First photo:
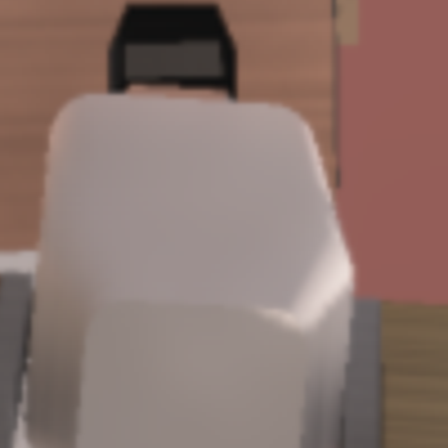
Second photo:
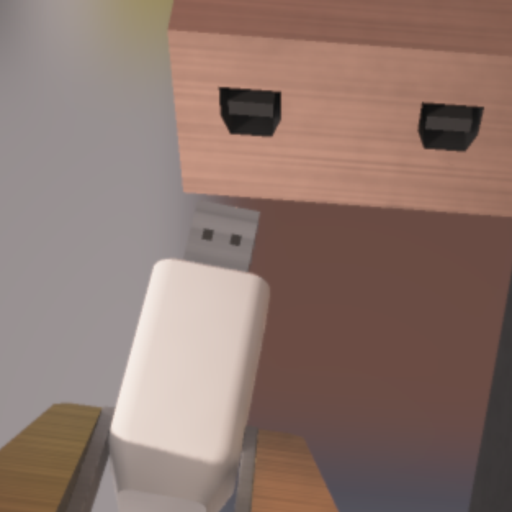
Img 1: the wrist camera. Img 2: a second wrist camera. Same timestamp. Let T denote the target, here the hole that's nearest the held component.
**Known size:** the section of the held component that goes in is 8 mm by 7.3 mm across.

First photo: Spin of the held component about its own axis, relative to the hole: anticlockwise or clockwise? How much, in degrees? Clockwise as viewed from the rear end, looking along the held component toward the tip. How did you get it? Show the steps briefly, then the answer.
Across its tip, its midline runs from [104, 146] to [240, 154]
Matched to the hole, that would run from [104, 153] to [240, 147]
So it's rolled about 6° clockwise
Answer: Clockwise, 6°
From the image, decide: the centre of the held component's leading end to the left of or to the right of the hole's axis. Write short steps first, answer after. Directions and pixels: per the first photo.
Tip at [172, 150], hole at [172, 63]
Gap along the axis ≈ 21.9 mm
Pushed straight in, it lands at [186, 66]
Its miss has a component of 14.5 px to the right
Scale that way ≈ 15.02 px/mm
Offset = 14.5 / 15.02 = 1.0 mm
Answer: Right
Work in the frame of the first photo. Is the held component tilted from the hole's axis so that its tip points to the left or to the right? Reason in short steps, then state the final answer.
Tip at [172, 150]
30 mm back along its center line: [185, 304]
If it were straight, that would be at [146, 310]
The difference has a component of 39.1 px to the right
At about 20.95 px/mm, that's 39.1 / 20.95 = 1.9 mm
Its rear end leans asin(1.9 / 30) = 4° that way, so its tip points to the left
Answer: Left
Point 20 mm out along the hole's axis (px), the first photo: [157, 138]
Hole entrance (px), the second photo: [250, 112]
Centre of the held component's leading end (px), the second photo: [227, 224]
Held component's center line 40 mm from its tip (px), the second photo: [167, 488]
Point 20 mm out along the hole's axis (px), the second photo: [236, 215]
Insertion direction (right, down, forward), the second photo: [0.06, -0.86, 0.50]
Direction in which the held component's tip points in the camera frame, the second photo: [0.12, -0.86, 0.49]
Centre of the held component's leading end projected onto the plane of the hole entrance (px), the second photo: [243, 111]
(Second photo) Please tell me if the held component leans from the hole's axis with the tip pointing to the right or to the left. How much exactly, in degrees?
Right, 3°
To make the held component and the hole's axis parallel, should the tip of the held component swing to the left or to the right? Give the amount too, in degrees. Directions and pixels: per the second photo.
Left, 3°
